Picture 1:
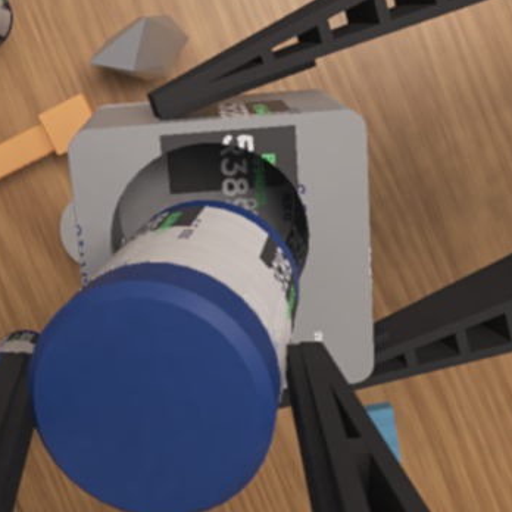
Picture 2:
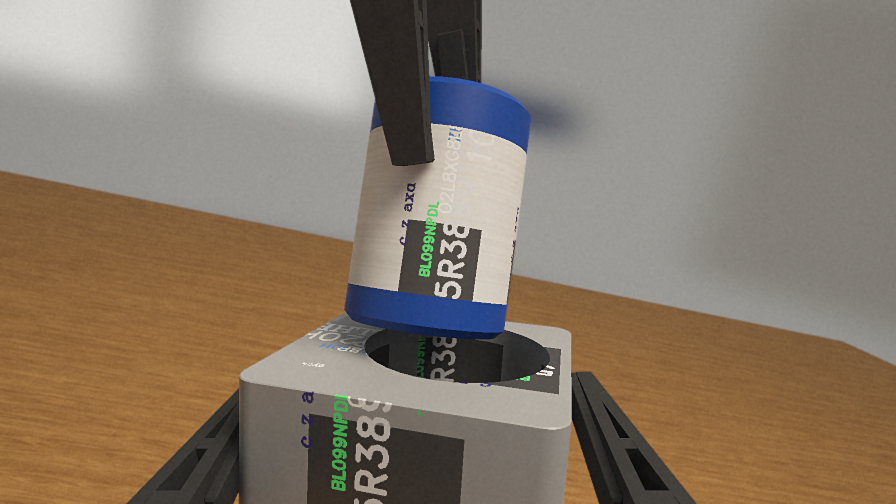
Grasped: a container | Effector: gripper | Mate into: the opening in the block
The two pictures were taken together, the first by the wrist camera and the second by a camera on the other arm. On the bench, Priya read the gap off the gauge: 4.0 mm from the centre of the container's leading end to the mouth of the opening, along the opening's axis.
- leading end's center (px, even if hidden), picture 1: (210, 284)
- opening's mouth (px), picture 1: (209, 240)
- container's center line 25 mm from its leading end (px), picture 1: (188, 326)
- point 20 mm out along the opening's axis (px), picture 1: (212, 270)
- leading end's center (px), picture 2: (423, 327)
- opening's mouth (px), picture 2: (457, 347)
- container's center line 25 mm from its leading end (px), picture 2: (436, 230)
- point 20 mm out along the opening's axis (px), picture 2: (462, 269)
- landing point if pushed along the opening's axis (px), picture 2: (422, 342)
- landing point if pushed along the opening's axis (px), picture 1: (210, 278)
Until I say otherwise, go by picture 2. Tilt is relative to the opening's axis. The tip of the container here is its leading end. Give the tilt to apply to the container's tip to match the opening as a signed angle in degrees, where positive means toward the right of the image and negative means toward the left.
+4°
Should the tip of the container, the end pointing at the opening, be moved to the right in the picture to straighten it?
Yes
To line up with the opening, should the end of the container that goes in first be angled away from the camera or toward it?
away
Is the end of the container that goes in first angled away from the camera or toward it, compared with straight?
toward
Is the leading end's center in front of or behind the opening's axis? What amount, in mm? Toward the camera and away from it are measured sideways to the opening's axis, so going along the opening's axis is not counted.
2.6 mm behind
